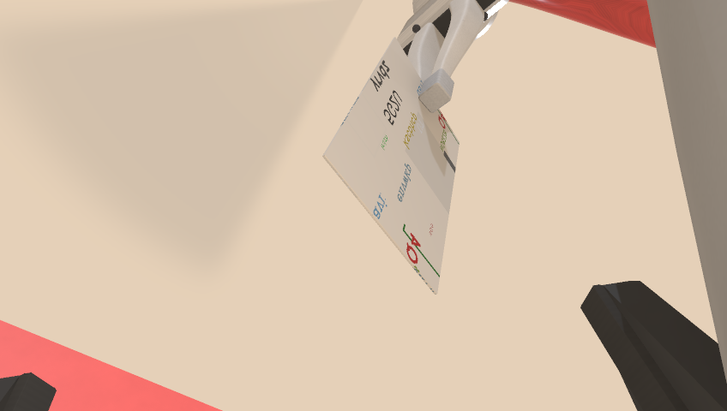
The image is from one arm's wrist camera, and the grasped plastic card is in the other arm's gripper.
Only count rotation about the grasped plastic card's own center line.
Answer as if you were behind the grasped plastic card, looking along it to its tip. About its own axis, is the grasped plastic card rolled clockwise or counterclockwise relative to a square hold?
counterclockwise

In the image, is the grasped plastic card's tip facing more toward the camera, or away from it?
toward

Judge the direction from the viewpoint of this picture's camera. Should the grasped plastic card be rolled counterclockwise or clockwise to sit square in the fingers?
counterclockwise

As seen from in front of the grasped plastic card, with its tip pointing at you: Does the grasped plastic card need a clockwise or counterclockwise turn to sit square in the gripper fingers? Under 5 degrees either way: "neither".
counterclockwise
